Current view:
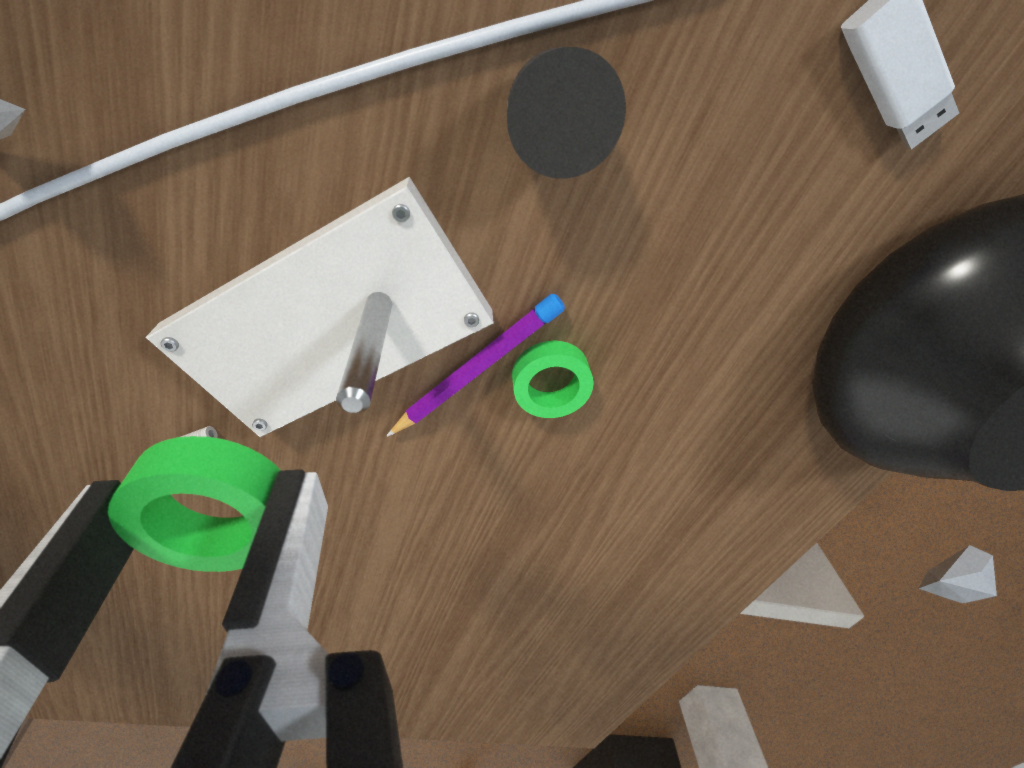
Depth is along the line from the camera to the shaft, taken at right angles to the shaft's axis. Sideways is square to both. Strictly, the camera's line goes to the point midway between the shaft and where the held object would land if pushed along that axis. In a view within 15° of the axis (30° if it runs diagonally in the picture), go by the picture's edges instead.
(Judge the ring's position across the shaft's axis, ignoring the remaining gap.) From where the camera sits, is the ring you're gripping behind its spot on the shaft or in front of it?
Behind
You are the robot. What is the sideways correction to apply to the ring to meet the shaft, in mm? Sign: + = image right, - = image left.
+20.6 mm
